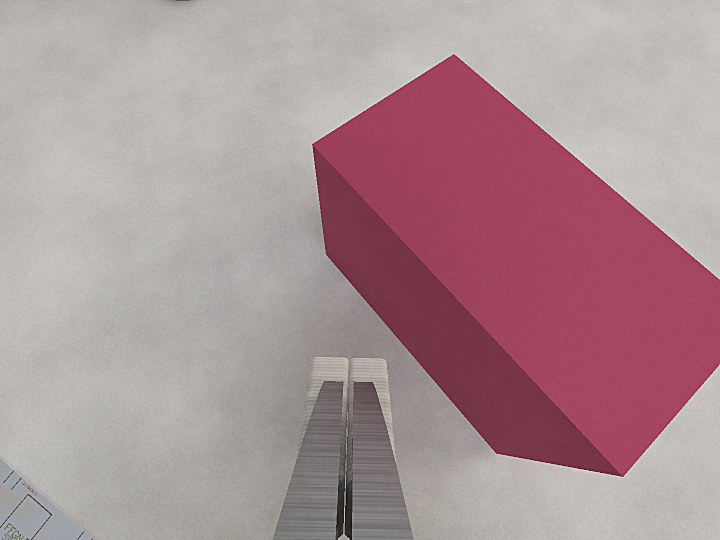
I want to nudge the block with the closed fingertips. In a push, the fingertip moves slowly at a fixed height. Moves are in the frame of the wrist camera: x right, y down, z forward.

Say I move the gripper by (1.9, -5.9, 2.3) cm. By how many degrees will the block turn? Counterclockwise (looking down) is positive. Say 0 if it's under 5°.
-26

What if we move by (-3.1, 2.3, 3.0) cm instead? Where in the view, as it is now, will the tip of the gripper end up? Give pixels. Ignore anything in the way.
(260, 429)

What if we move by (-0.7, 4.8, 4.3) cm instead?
(333, 480)
